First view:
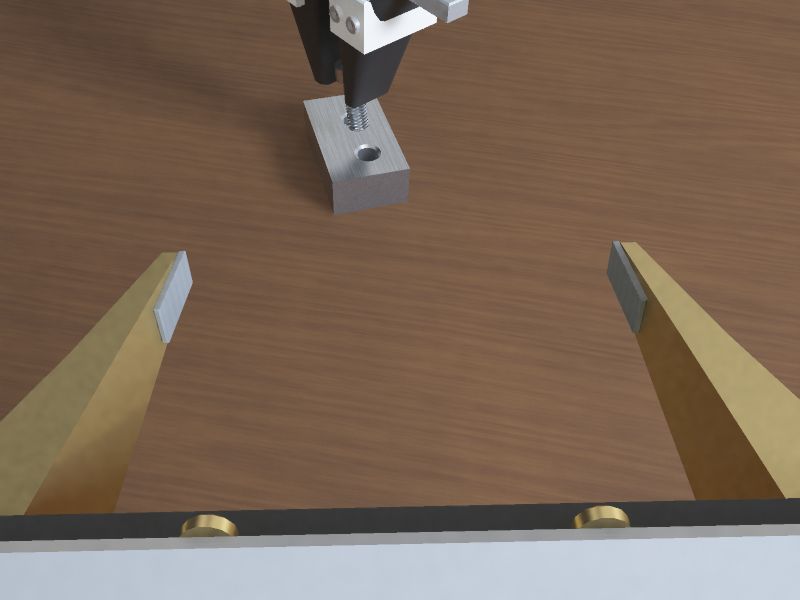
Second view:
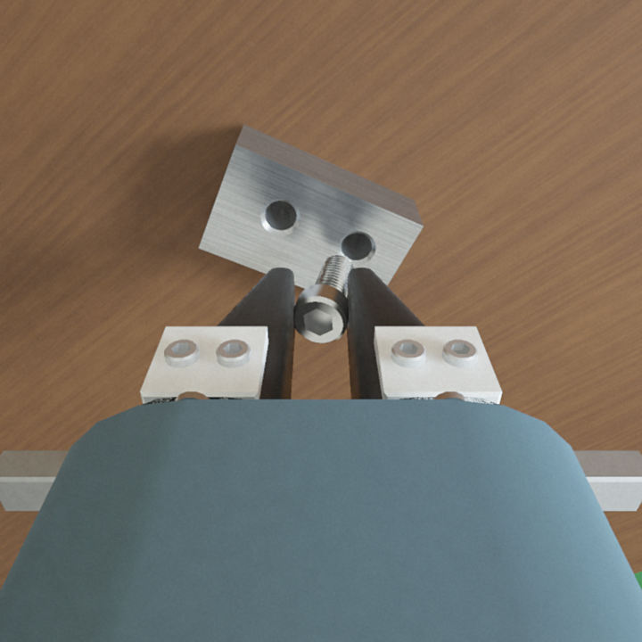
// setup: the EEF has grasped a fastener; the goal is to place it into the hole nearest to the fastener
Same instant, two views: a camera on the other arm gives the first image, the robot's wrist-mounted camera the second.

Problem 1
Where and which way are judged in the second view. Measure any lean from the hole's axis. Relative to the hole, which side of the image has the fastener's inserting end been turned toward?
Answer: Right

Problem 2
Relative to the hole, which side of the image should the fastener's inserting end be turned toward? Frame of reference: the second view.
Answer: Left

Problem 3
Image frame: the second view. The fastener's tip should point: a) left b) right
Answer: a

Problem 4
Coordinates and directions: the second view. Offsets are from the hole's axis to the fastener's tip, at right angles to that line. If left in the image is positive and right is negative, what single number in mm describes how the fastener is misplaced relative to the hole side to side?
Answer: +5 mm

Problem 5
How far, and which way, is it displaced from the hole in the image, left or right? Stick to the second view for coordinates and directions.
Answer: 5 mm left

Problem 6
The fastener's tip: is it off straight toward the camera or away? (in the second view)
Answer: Away, by 2.7°.

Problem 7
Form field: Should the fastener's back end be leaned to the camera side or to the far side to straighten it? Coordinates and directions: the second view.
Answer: The back end should be leaned 2.7° to the far side.
